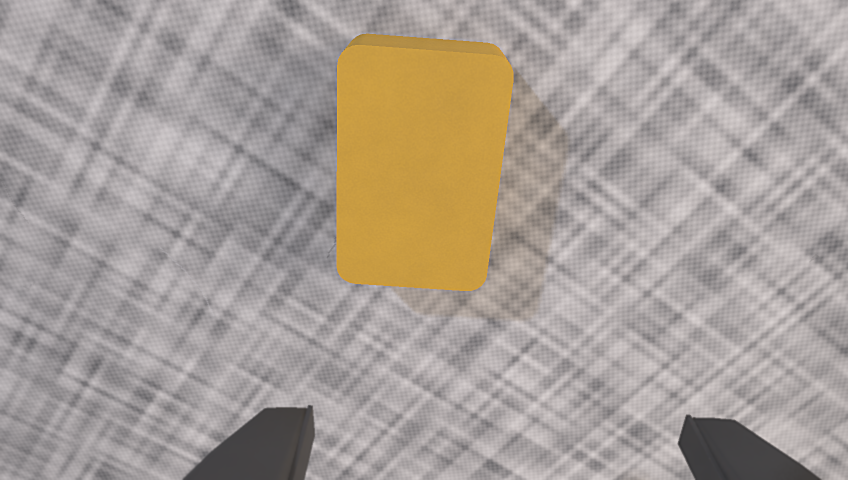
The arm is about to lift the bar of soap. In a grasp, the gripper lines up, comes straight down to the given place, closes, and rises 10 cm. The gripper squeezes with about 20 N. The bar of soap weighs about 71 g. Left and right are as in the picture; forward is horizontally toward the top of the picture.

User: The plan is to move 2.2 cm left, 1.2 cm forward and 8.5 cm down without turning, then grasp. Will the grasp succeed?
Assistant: No

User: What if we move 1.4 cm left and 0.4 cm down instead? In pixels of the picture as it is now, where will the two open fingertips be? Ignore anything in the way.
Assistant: (244, 404) and (599, 413)

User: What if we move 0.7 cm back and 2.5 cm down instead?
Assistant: (336, 364) and (632, 371)
